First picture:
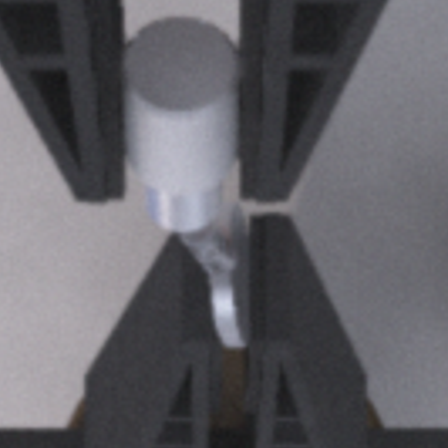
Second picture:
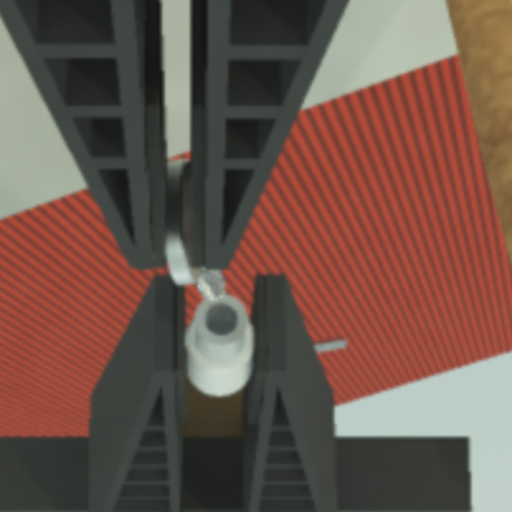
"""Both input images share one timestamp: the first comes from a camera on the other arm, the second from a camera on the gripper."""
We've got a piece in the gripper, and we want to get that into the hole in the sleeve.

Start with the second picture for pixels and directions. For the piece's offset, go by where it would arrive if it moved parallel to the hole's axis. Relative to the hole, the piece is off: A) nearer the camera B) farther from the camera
B

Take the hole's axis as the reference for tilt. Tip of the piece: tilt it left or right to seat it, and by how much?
Left by 13.7°

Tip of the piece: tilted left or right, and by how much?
Right by 13.7°

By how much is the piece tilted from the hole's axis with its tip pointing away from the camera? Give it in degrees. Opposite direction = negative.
-10.0

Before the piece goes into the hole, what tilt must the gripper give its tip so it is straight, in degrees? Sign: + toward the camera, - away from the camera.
-10.0°
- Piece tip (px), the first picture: [196, 227]
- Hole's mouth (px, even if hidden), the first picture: [183, 197]
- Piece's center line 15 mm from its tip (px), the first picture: [226, 267]
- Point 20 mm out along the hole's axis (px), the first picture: [185, 286]
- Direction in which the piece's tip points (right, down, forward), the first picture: [-0.23, -0.16, -0.96]
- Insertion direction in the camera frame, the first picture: [0.00, -0.34, -0.94]
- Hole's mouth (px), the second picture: [221, 319]
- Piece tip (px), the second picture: [213, 288]
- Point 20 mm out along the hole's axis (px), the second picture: [223, 273]
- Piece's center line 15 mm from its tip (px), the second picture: [188, 233]
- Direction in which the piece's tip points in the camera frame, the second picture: [0.21, 0.34, 0.92]
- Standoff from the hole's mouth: 9.3 mm
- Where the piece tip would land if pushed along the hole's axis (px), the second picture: [212, 309]
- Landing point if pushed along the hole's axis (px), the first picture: [195, 183]

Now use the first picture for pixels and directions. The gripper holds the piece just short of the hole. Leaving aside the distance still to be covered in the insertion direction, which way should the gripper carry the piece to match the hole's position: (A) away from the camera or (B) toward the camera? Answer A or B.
B

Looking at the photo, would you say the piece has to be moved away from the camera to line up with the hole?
No
